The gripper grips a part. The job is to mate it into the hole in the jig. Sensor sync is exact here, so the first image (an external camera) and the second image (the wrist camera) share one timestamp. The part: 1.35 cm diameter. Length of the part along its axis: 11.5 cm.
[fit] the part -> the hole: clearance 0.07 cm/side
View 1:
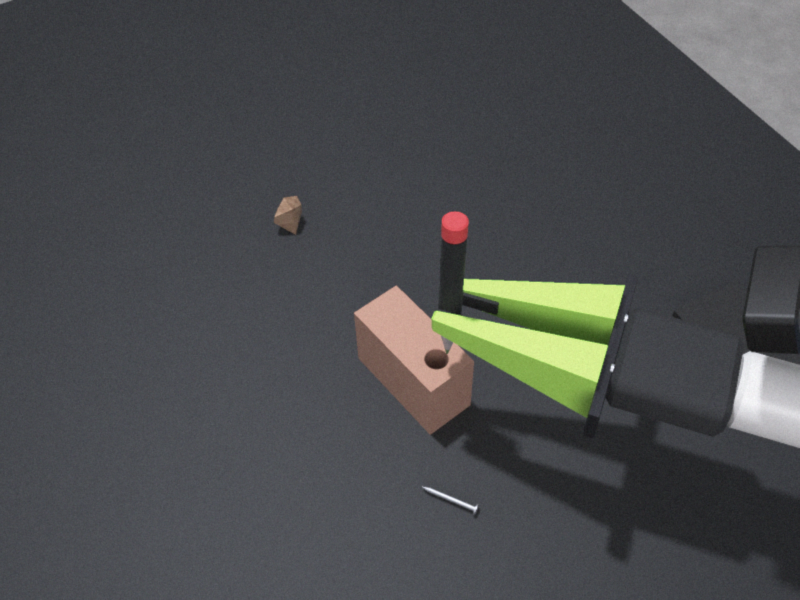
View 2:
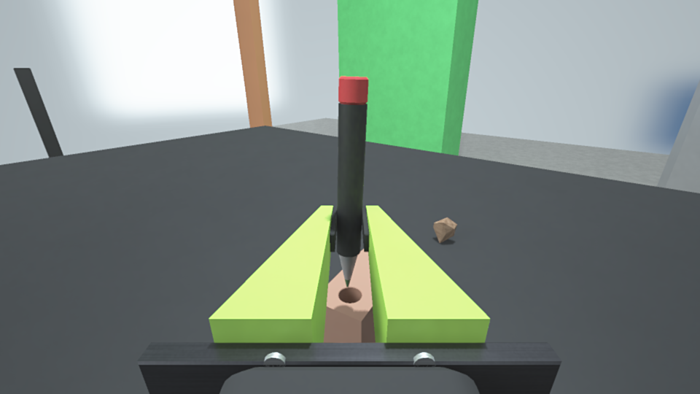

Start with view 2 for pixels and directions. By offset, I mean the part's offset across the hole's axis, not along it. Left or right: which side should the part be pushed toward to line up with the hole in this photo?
right
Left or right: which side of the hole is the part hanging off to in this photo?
left
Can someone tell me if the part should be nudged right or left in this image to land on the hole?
It should be nudged right.
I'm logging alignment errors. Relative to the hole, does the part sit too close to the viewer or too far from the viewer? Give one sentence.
It sits too close to the viewer.
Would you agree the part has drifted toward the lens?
Yes
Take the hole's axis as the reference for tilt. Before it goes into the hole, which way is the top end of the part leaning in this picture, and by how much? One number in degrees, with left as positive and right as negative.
-2.2°
